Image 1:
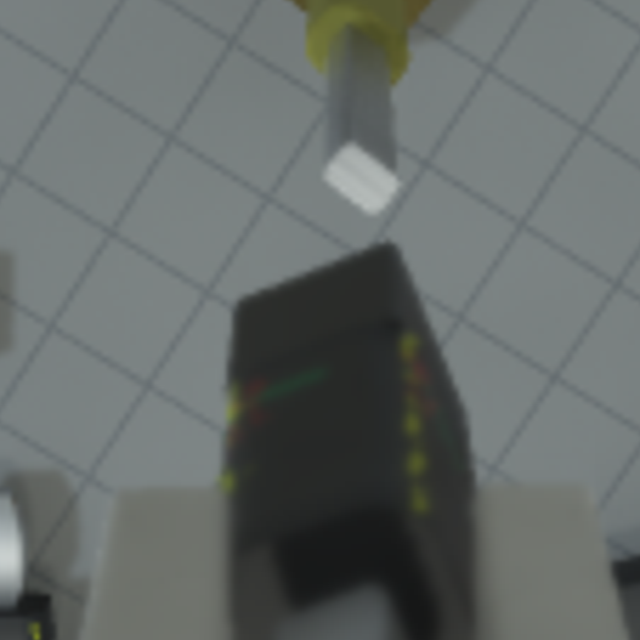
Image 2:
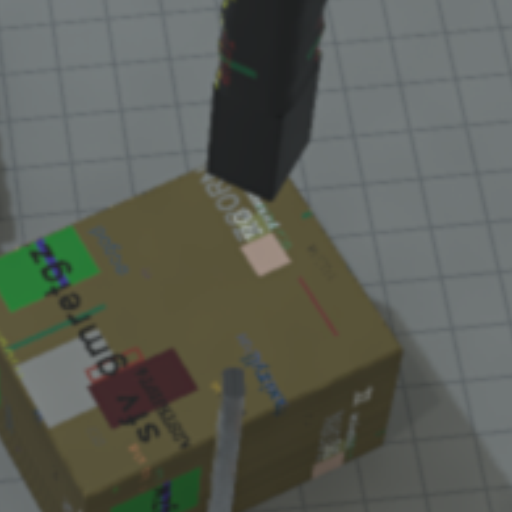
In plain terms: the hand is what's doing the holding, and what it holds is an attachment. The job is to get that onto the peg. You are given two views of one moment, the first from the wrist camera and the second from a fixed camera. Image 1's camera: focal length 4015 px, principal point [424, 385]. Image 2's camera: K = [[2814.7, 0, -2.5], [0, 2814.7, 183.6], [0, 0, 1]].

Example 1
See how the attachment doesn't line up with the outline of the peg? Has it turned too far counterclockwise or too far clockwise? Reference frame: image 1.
clockwise
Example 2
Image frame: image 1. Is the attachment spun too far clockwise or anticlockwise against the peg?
clockwise
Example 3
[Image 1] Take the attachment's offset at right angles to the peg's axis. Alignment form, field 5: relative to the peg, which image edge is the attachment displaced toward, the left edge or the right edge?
Left edge
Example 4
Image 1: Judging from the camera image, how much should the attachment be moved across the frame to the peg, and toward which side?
1.0 mm toward the right
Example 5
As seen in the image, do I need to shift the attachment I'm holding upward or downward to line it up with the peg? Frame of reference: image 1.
downward
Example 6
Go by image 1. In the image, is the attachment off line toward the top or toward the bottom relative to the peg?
Toward the top
